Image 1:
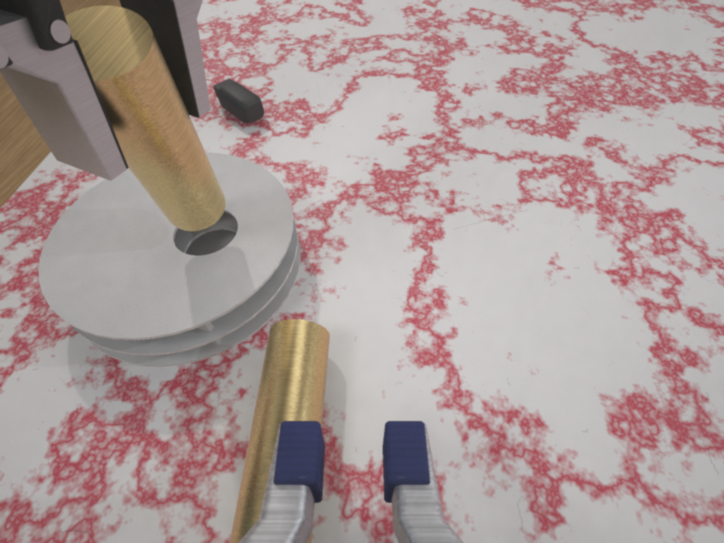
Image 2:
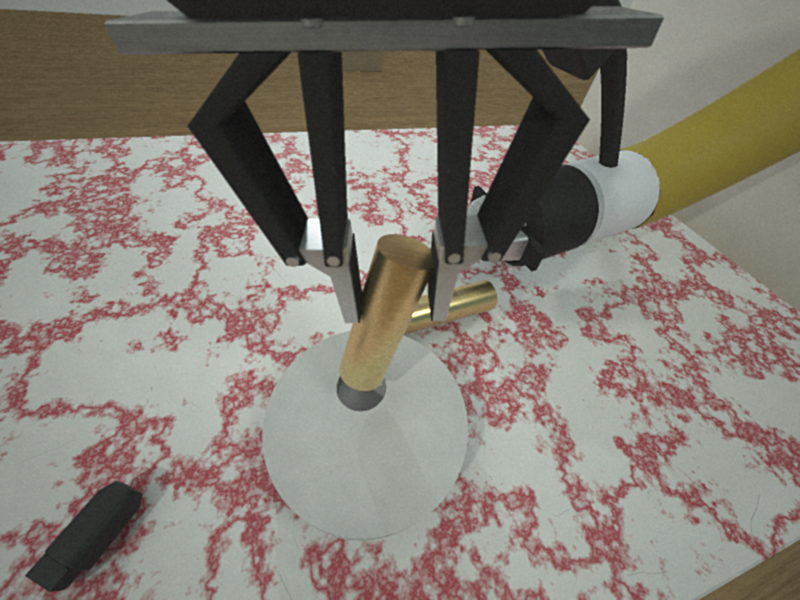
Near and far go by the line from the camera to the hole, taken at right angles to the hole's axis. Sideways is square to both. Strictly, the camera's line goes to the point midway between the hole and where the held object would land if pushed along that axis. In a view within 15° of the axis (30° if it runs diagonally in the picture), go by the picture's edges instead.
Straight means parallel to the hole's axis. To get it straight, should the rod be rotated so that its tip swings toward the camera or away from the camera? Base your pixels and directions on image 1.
Toward the camera

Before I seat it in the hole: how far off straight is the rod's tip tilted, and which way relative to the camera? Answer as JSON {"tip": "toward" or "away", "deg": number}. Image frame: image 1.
{"tip": "away", "deg": 16}

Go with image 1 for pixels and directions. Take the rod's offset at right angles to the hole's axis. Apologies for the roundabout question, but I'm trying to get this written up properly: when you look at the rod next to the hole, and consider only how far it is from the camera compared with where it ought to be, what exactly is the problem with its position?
It's too close to the camera

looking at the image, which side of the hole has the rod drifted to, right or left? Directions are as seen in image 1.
right
